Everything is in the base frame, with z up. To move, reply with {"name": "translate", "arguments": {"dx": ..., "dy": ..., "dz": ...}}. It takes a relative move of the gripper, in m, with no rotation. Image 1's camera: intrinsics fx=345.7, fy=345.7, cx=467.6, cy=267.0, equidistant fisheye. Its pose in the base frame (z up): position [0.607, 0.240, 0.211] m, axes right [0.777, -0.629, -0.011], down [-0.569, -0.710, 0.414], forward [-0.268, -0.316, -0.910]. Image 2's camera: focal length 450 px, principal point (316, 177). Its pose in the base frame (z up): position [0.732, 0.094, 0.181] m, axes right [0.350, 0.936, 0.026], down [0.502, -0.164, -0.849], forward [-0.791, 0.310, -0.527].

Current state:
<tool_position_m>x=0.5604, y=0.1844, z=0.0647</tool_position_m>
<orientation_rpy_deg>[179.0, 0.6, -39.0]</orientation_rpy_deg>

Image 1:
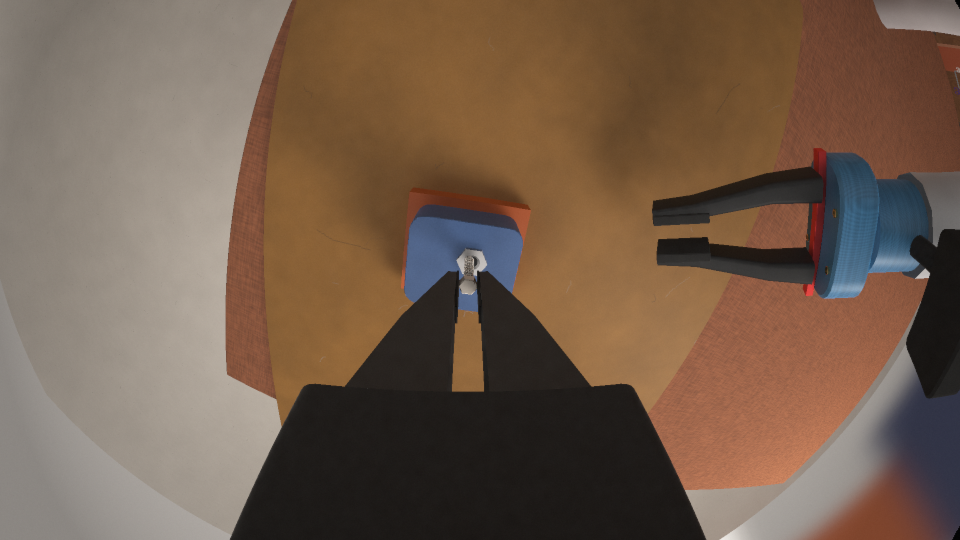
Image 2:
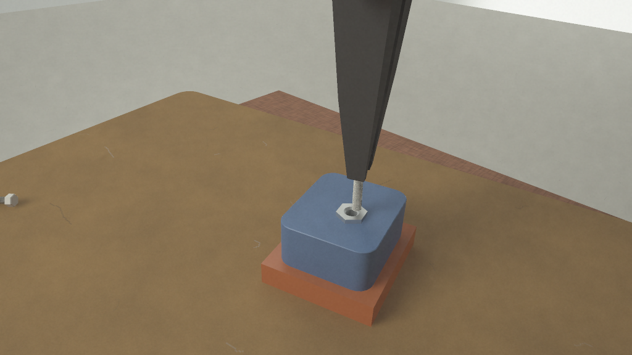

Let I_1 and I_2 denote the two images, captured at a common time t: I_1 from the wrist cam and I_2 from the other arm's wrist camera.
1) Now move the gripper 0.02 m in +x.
{"name": "translate", "arguments": {"dx": 0.0200, "dy": 0.0000, "dz": 0.0000}}
